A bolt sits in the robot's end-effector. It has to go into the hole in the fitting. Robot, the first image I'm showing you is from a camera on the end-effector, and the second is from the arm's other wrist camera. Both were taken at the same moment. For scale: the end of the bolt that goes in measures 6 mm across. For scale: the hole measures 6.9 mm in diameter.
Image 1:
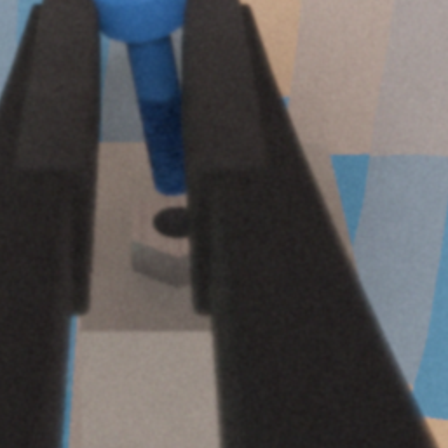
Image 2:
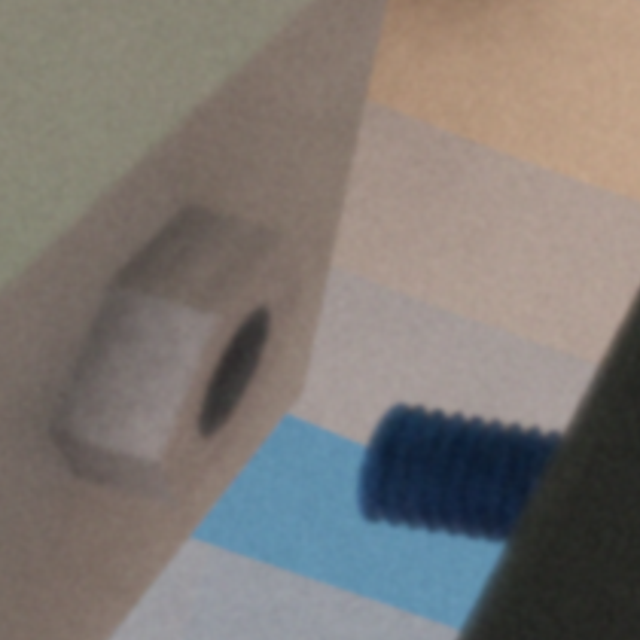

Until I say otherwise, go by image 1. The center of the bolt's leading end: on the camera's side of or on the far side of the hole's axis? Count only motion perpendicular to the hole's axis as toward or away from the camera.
Camera's side
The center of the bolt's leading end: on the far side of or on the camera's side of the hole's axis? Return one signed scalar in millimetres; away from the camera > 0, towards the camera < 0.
-3
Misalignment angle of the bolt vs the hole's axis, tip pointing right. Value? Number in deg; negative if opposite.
10
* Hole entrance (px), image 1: (177, 222)
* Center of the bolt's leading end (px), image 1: (176, 183)
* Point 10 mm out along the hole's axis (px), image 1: (178, 161)
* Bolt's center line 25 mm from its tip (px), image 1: (144, 19)
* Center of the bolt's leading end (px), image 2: (381, 460)
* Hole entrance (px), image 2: (235, 371)
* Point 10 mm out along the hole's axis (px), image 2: (430, 431)
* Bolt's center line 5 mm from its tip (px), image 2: (482, 478)
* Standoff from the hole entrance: 9 mm
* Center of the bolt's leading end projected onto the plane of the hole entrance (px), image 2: (202, 405)
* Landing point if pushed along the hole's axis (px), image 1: (175, 237)
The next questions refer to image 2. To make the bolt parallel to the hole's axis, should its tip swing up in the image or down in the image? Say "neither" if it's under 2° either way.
Up
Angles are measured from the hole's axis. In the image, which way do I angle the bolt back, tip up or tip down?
Tip up
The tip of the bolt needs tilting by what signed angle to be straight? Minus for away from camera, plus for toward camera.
+7°
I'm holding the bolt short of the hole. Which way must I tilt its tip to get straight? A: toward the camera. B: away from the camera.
A
